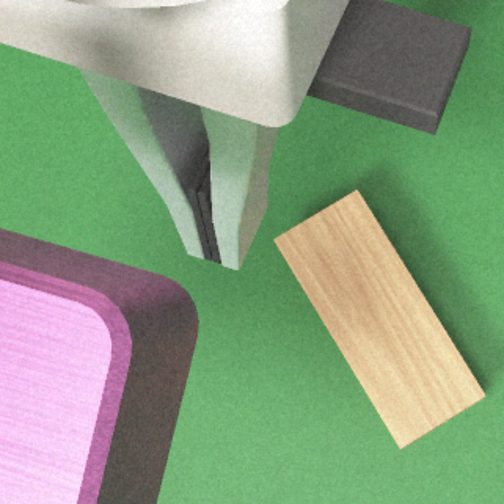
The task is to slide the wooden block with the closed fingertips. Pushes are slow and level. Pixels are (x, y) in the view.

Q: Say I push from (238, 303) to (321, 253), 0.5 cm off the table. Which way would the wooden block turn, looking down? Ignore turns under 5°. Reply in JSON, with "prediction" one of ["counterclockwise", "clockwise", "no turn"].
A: {"prediction": "clockwise"}
